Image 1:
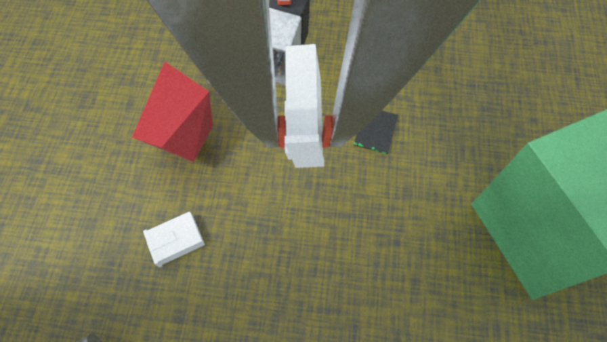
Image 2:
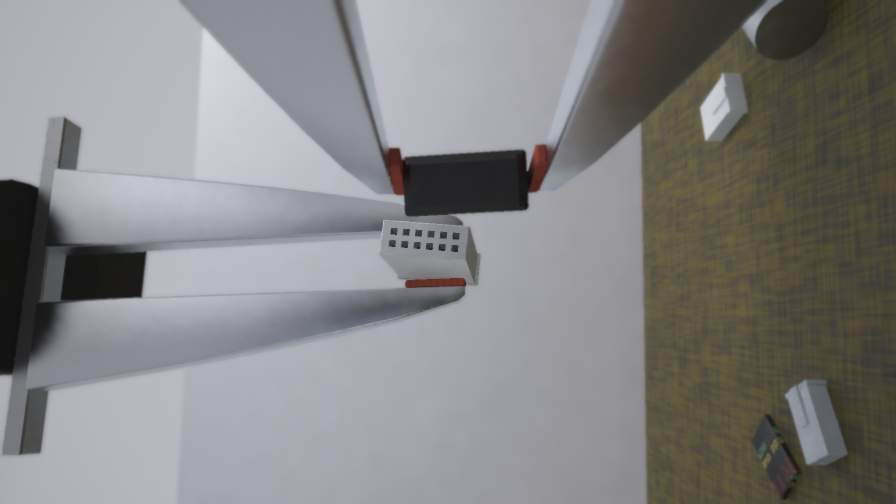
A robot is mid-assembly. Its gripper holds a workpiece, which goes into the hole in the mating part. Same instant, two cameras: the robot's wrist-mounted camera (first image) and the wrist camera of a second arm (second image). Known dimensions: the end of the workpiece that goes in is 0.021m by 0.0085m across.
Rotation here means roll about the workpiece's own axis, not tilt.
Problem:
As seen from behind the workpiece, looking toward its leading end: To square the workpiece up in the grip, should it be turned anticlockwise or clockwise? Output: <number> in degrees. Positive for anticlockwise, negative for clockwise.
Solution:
-7
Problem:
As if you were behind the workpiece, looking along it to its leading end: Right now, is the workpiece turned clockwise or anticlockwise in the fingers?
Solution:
anticlockwise
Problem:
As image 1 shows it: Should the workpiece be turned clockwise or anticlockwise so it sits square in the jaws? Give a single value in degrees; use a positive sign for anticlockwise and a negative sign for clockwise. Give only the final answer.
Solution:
-7
